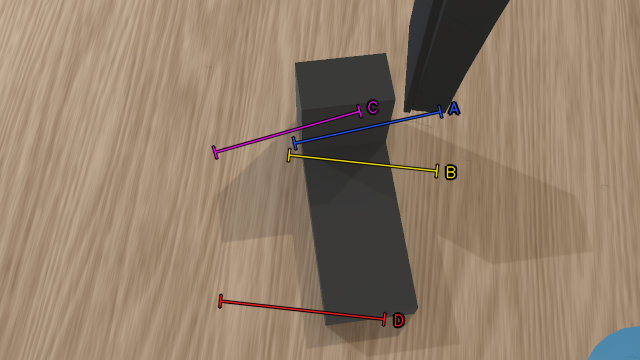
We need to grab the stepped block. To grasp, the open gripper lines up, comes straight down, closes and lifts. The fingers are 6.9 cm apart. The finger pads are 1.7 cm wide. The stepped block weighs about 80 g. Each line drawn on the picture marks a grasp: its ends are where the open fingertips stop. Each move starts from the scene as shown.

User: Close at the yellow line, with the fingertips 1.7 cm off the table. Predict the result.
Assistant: It slips out as the fingers close.

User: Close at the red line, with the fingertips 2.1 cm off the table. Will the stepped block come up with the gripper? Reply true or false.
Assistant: false

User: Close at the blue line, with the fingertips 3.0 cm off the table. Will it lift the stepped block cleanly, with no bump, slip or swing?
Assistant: Yes
